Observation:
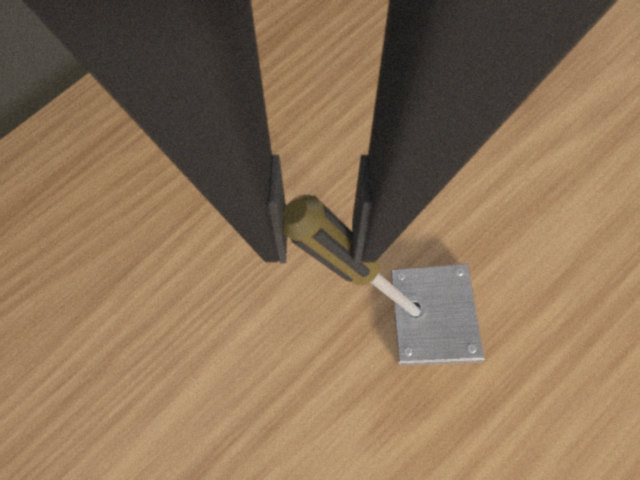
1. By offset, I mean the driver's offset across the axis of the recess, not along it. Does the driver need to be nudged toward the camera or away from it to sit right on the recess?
Away from it
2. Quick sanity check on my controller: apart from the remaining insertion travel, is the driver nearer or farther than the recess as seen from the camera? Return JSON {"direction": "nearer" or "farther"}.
{"direction": "nearer"}
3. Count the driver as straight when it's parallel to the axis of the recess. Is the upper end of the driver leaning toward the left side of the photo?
Yes
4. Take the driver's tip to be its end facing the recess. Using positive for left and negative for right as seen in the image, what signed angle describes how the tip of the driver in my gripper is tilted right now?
-15°
